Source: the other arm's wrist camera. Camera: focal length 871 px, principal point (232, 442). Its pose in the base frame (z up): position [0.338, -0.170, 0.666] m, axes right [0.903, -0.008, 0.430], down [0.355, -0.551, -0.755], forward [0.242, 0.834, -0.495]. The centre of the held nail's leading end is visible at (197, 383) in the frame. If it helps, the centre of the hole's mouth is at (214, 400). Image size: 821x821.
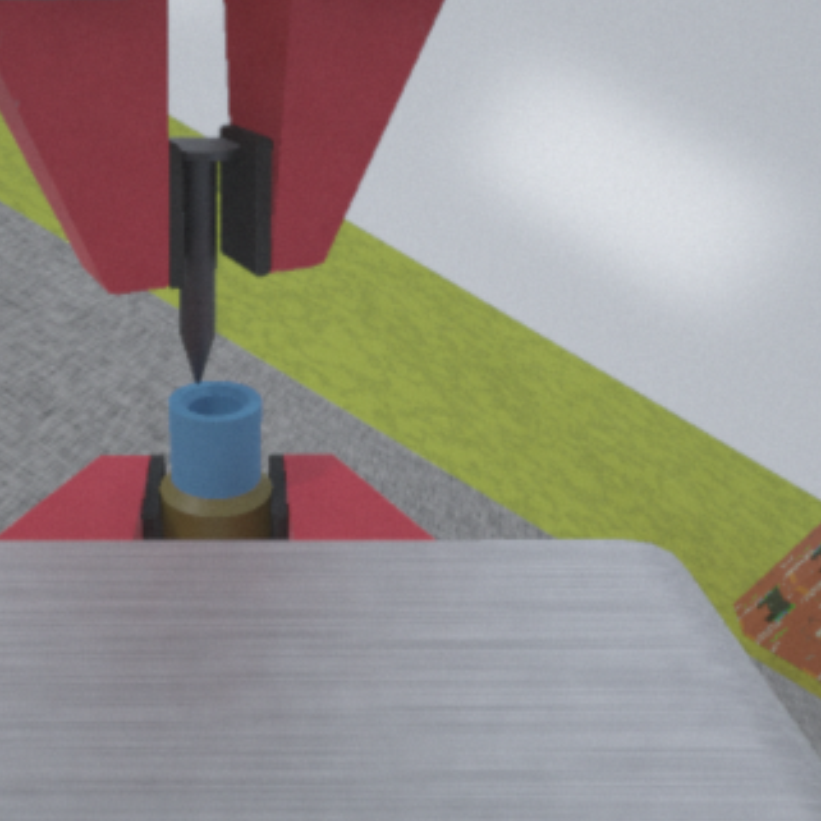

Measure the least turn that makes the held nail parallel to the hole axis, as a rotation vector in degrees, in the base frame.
[0, -1, 0]

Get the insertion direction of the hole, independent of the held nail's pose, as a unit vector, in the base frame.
[0.43, -0.08, -0.90]

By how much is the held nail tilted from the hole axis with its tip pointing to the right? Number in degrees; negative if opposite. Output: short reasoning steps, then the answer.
Tip at (197, 383)
20 mm back along its center line: (197, 226)
If it were straight, that would be at (194, 226)
The difference has a component of 3.0 px to the right
At about 8.63 px/mm, that's 3.0 / 8.63 = 0.3 mm
Its rear end leans asin(0.3 / 20) = 1° that way, so its tip points to the left
Answer: -1

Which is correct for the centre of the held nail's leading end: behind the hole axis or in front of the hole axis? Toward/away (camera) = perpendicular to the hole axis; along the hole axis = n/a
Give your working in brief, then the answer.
Tip at (197, 383), hole at (214, 400)
Gap along the axis ≈ 1.0 mm
Pushed straight in, it lands at (198, 390)
Its miss has a component of 10.0 px away from the viewer
Scale that way ≈ 3.43 px/mm
Offset = 10.0 / 3.43 = 2.9 mm
Answer: Behind

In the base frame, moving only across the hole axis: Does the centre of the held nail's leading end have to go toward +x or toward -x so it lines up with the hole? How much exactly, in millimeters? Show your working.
Move to the right ≈ 2.1 mm, along [0.90, 0.03, 0.43]
Move away from the viewer ≈ -2.9 mm, along [0.01, 1.00, -0.09]
x: 2.1 × 0.9 + -2.9 × 0.01 = 1.9 mm
Answer: +x, 1.9 mm
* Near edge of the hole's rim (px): (215, 412)
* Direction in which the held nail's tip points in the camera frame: [-0.02, 0.88, 0.47]
